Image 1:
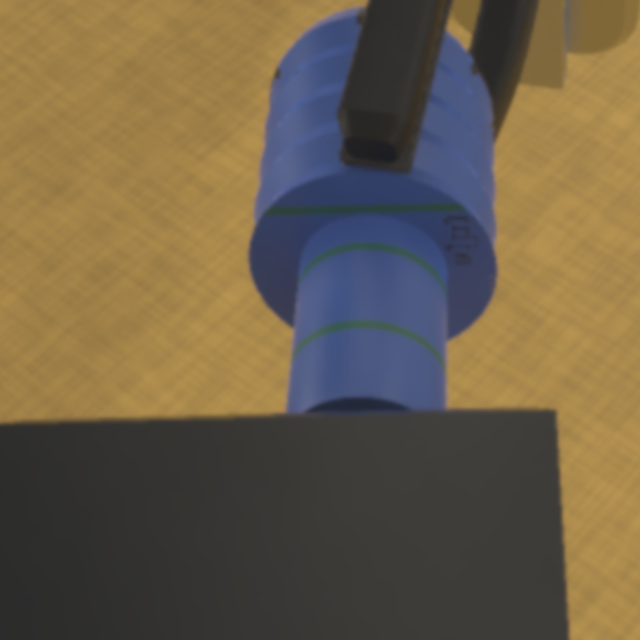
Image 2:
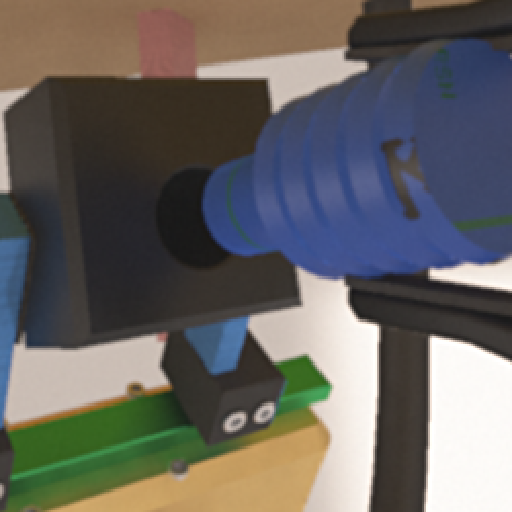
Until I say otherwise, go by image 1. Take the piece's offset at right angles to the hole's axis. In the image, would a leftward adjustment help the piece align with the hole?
Yes
